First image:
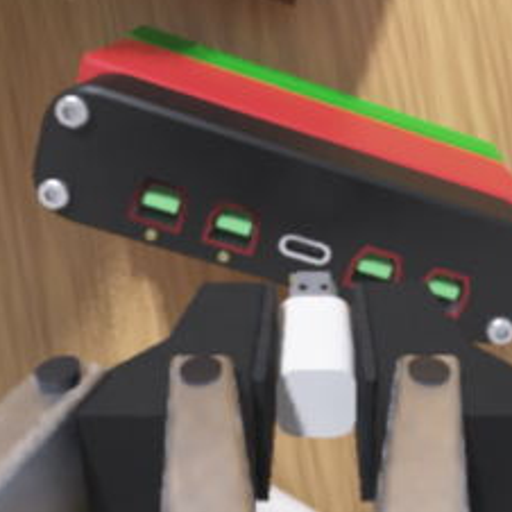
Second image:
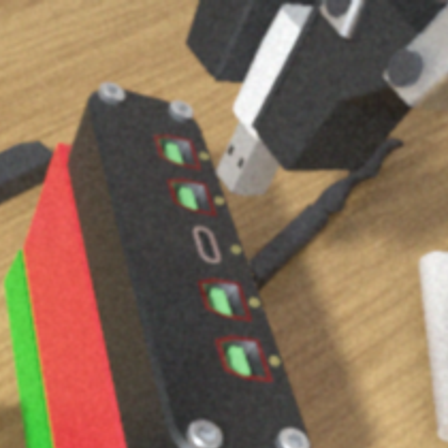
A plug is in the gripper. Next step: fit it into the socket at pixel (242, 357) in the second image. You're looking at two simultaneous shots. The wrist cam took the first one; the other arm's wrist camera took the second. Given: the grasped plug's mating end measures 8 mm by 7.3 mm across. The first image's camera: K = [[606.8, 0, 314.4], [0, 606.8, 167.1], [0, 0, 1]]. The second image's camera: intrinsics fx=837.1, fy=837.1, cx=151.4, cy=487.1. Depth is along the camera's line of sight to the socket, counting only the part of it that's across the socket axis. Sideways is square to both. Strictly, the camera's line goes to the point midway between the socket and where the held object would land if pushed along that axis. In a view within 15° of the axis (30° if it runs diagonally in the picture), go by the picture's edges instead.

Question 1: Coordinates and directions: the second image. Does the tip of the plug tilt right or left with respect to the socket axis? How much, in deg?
right, 2°
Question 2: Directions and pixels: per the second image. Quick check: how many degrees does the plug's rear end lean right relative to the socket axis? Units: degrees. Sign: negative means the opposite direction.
-2
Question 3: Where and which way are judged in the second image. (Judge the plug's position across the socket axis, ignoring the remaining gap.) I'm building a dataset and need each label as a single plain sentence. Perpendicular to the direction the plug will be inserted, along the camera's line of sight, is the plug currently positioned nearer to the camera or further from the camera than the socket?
It is positioned further from the camera.
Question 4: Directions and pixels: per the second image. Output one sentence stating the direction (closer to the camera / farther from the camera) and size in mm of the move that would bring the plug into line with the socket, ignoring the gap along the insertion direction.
Move it 26 mm closer to the camera.
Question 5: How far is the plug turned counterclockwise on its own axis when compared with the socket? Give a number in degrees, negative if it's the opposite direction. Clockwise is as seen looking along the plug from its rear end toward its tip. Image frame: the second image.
19
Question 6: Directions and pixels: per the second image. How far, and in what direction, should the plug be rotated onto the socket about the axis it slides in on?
19 degrees clockwise
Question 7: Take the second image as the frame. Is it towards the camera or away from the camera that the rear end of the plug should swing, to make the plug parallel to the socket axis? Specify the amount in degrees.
away, 1°
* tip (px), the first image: (312, 290)
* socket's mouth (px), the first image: (159, 204)
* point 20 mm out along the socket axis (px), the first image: (129, 251)
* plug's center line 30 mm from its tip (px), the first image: (316, 402)
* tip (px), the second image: (238, 181)
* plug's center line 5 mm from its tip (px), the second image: (249, 159)
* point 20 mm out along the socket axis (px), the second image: (298, 275)
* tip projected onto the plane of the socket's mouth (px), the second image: (207, 238)
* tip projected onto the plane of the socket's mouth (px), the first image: (313, 255)
